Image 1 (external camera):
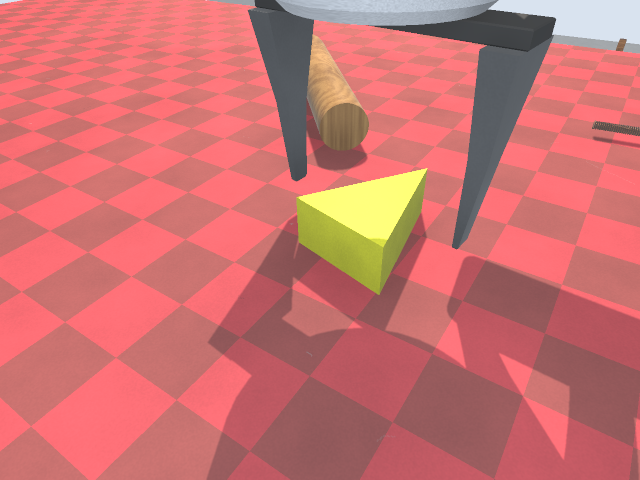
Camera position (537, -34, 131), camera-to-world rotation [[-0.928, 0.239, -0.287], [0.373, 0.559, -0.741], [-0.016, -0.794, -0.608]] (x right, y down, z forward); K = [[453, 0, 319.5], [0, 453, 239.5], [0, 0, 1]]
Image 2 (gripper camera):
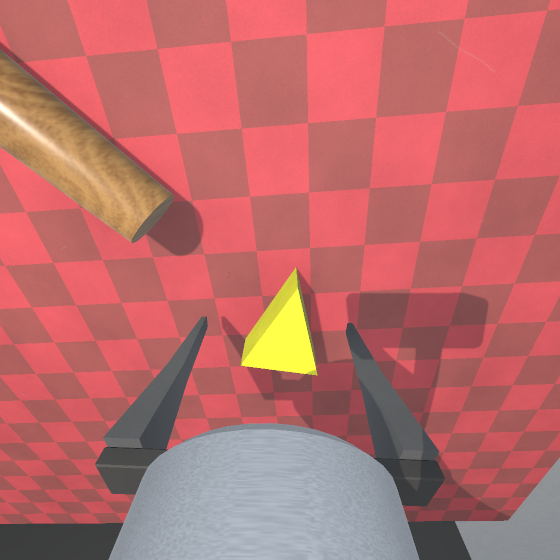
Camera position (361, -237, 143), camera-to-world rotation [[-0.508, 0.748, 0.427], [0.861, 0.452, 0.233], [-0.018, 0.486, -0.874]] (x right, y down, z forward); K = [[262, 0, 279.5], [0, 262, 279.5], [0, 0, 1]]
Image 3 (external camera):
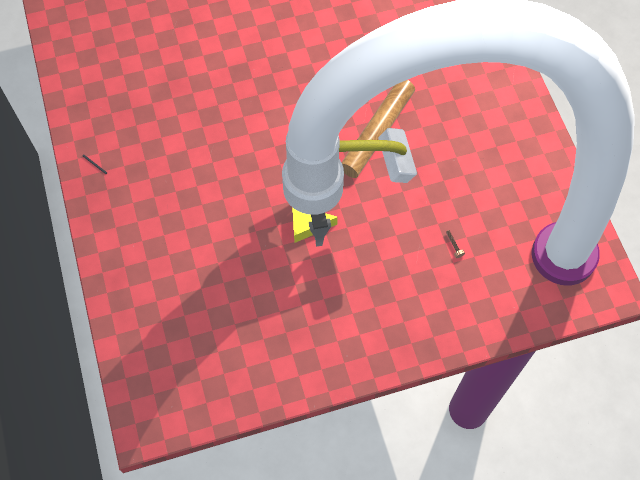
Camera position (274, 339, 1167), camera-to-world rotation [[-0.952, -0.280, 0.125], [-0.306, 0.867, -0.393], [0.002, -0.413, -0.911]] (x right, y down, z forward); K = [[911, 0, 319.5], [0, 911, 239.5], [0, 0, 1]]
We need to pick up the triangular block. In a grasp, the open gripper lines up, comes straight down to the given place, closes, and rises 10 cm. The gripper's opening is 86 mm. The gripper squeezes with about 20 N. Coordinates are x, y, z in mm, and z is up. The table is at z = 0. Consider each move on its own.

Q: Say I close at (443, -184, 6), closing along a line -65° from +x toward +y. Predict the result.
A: It's held firmly, and lifts cleanly.

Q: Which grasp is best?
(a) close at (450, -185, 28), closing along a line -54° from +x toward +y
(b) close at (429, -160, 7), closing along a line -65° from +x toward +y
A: (b)

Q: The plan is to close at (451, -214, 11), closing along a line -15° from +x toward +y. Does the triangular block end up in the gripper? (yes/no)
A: no

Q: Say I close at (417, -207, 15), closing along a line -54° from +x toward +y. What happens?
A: The fingers miss it, and close on air.
